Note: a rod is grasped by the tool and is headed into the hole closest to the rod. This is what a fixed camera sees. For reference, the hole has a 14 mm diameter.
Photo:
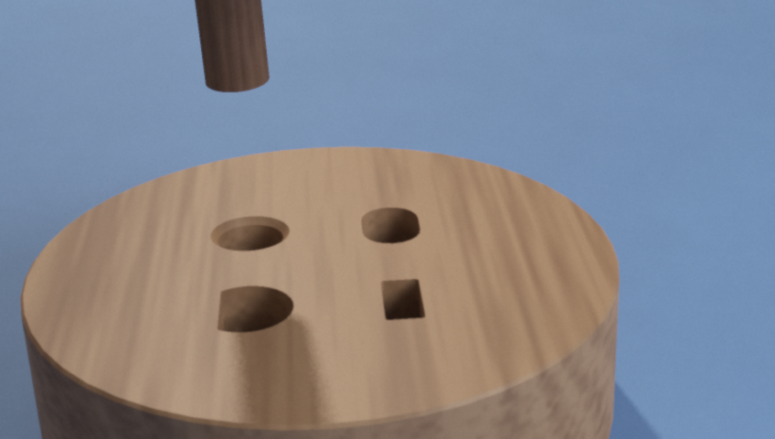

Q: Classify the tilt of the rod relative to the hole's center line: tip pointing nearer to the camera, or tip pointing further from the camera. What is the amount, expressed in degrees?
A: further, 2°
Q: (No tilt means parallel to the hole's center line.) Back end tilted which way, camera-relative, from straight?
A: Toward the camera.
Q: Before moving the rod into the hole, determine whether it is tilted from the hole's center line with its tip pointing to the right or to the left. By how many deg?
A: right, 2°
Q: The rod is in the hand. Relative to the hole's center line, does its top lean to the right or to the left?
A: left
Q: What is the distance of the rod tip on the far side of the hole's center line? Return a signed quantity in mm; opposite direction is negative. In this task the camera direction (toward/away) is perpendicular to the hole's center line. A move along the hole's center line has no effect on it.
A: 1.6
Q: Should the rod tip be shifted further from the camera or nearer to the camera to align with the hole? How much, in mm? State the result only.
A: nearer, 1.6 mm
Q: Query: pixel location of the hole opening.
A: (250,233)
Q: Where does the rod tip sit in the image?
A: (237,80)
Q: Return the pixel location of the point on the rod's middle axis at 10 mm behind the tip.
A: (232,33)
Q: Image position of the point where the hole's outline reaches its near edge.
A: (251,247)
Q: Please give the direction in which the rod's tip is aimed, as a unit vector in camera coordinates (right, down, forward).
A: [0.06, 0.88, 0.47]
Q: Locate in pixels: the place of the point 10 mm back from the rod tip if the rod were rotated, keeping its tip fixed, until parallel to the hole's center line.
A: (233,32)
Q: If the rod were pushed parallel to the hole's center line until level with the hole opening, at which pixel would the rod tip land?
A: (250,229)
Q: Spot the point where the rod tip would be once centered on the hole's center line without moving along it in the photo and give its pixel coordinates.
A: (237,82)
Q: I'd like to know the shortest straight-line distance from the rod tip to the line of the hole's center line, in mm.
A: 1.6 mm
